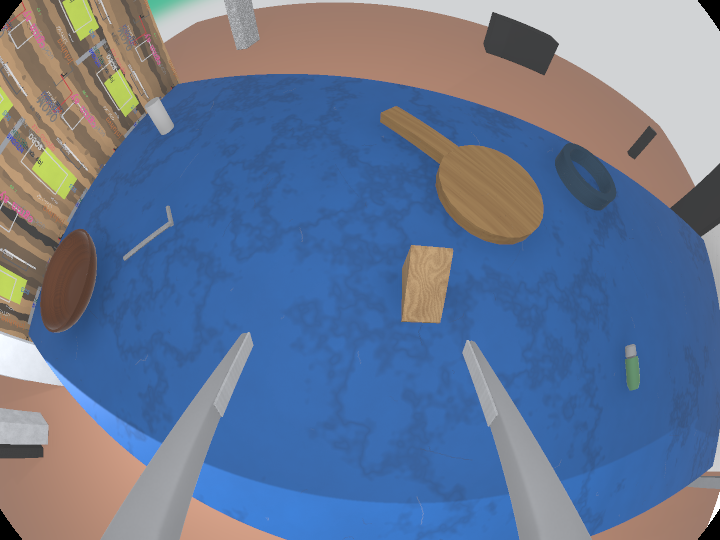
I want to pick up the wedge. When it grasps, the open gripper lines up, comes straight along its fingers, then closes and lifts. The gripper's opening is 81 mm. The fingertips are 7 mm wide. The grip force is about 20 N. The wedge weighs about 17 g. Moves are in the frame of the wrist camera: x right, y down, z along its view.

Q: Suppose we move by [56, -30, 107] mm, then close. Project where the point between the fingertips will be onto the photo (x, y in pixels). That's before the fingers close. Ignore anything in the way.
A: [431, 267]

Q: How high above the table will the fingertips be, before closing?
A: 10 mm

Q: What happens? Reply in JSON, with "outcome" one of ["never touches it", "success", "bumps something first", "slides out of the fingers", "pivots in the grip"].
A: {"outcome": "success"}

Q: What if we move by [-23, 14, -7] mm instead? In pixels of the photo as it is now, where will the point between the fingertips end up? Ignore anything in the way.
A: [294, 388]

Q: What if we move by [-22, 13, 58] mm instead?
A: [321, 340]

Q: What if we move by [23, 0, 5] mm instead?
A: [419, 341]

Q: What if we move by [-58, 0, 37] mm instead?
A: [247, 322]
